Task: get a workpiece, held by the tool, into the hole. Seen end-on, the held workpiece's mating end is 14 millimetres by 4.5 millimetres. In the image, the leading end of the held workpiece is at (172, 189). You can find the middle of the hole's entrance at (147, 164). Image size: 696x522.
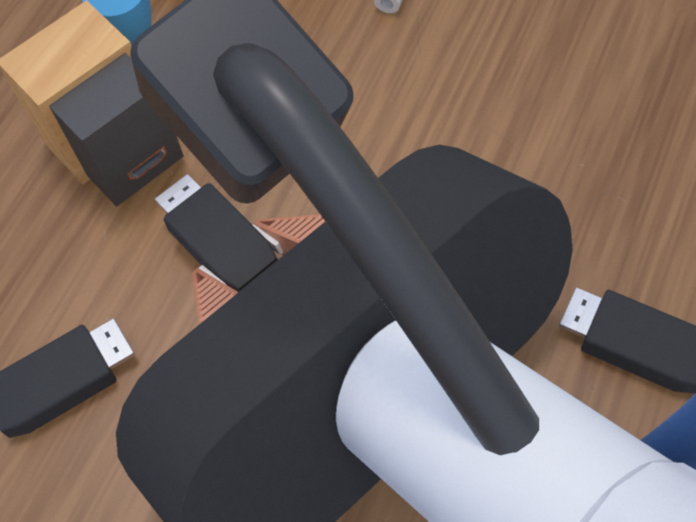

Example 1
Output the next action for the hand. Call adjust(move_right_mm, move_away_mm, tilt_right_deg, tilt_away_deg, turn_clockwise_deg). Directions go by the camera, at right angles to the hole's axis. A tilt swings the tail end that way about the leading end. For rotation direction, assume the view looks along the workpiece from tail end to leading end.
adjust(0.0, 0.0, 0, 0, 0)
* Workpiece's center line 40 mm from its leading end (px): (247, 266)
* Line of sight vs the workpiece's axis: 59 deg
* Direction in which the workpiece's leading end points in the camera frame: [-0.67, -0.65, 0.35]
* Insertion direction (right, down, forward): [-0.68, -0.65, 0.35]
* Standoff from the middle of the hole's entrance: 14 mm
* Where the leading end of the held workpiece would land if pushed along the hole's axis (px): (147, 164)
